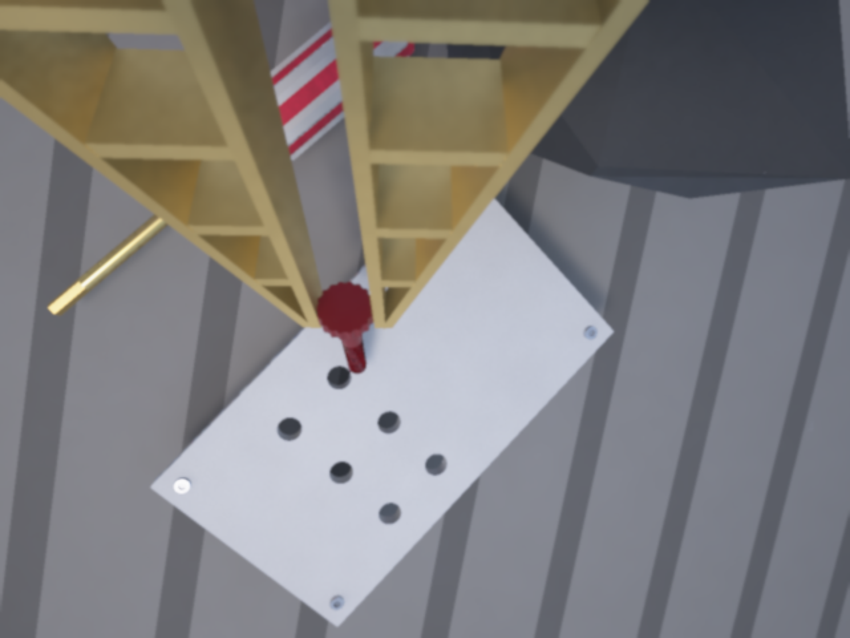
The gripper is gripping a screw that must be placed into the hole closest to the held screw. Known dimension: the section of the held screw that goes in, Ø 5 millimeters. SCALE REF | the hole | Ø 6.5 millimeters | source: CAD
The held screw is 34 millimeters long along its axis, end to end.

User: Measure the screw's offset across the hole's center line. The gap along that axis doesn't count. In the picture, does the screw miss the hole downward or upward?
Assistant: It misses upward in the picture.
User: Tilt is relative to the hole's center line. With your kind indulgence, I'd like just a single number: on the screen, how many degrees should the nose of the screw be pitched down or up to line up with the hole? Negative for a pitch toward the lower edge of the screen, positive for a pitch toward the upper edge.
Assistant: +33.4°
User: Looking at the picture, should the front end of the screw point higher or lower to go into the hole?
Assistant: higher
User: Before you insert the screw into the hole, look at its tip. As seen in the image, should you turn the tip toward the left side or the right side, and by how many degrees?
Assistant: The left side, 7.9 degrees
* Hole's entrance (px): [339, 377]
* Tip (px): [357, 365]
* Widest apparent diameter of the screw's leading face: 19 px
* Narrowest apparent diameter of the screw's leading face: 17 px
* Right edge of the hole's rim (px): [351, 377]
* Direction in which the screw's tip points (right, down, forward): [-0.04, 0.43, 0.90]
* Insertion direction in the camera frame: [-0.22, -0.13, 0.97]
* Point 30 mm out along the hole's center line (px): [347, 411]
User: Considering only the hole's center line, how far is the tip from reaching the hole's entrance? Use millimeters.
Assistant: Hard to tell from nearly end-on: about 0 to 8 mm. A side view would settle it.
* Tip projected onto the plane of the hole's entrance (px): [356, 362]
